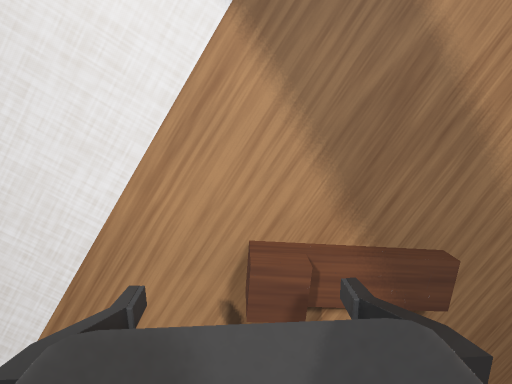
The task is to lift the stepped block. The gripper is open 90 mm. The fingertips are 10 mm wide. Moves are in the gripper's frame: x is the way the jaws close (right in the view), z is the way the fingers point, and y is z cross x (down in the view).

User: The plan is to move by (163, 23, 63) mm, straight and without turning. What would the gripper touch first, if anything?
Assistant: The stepped block

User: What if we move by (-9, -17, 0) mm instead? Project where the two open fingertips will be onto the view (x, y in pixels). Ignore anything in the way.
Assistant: (121, 262) and (322, 256)

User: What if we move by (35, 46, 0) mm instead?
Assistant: (226, 373) and (402, 365)
